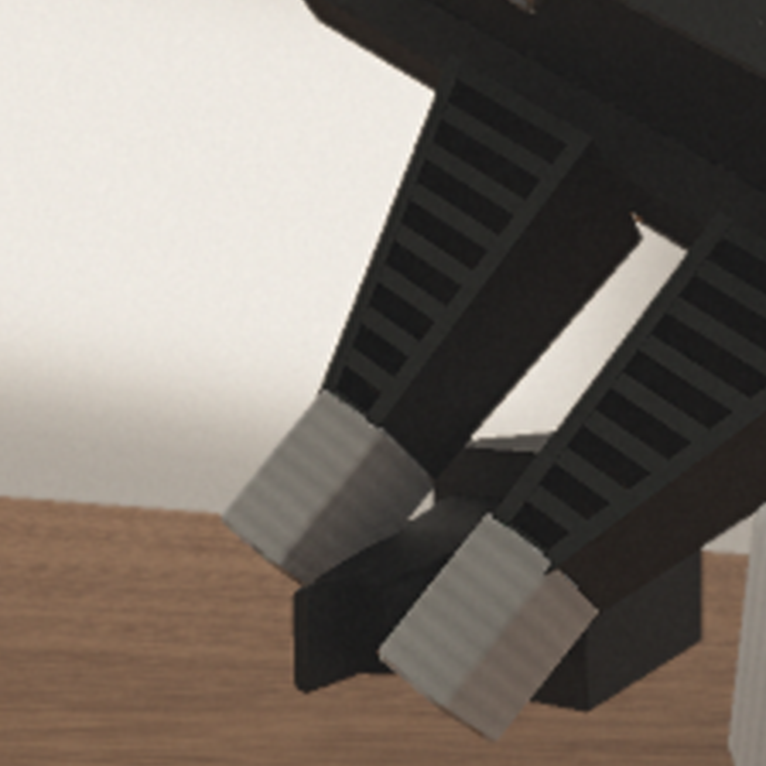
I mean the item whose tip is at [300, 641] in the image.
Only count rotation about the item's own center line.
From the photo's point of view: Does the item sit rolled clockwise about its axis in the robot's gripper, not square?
No
